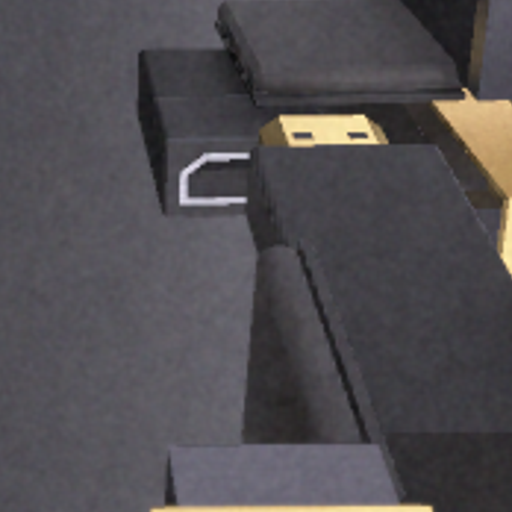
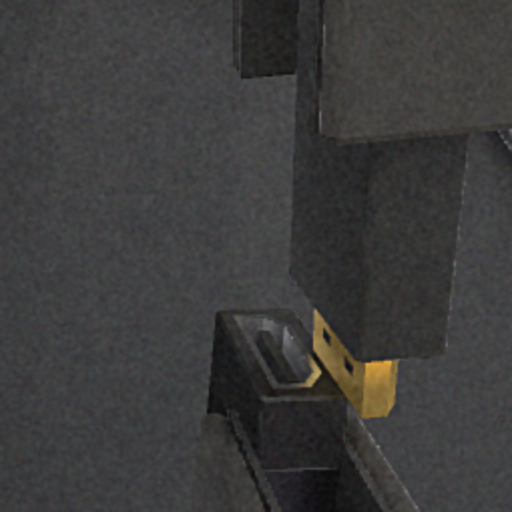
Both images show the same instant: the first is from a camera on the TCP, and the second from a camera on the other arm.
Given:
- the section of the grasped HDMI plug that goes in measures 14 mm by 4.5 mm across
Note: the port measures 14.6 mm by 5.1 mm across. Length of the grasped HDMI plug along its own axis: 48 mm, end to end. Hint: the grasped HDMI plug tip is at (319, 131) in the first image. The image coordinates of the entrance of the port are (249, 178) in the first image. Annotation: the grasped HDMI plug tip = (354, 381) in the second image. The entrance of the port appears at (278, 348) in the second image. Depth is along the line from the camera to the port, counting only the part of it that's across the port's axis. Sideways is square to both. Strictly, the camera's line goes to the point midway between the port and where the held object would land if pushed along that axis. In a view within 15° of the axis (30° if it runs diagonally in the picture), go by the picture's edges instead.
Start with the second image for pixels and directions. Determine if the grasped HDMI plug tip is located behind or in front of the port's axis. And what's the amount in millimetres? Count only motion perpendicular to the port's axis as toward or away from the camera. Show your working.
The second image: leading end at (354, 381), port at (278, 348)
The first image: leading end at (319, 131), port at (249, 178)
Let g be the gap along the axis, d the offset away from the second image's camera, and s the offset to the right in the second image
s ≈ 8.9 mm
In the second image it looks -2.1 mm out along the axis: 0.85 g + 0.52 d - 0.02 s = -2.1
In the first image it looks -2.3 mm out along the axis: 0.56 g - 0.6 d - 0.57 s = -2.3
Solving: g = 0.4 mm, d = -4.3 mm
Final answer: In front, 4.3 mm
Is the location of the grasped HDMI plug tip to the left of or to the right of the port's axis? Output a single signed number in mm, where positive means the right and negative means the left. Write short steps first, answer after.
Leading end at (354, 381), port at (278, 348)
Gap along the axis ≈ 0.4 mm
Pushed straight in, it lands at (354, 384)
Its miss has a component of 80.3 px to the right
Scale that way ≈ 9.01 px/mm
Offset = 80.3 / 9.01 = 8.9 mm
Final answer: +8.9
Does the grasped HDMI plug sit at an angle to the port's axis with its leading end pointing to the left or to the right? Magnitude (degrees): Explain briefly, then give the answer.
Leading end at (354, 381)
20 mm back along its center line: (365, 223)
If it were straight, that would be at (380, 224)
The difference has a component of 14.8 px to the left
At about 10.23 px/mm, that's 14.8 / 10.23 = 1.4 mm
Its rear end leans asin(1.4 / 20) = 4° that way, so its leading end points to the right
Final answer: Right, 4°
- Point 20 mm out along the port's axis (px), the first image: (291, 284)
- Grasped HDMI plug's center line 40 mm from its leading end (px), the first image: (433, 396)
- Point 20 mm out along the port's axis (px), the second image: (296, 201)
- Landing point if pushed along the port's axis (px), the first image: (318, 129)
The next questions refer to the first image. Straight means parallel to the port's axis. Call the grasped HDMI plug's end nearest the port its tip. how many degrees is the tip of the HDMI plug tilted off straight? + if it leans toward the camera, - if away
+3°
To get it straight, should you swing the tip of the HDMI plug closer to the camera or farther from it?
farther
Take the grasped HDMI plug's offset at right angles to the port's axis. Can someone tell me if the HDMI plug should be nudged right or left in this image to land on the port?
It should be nudged left.
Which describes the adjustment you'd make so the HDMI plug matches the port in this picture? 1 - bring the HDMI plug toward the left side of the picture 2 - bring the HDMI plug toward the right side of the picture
1
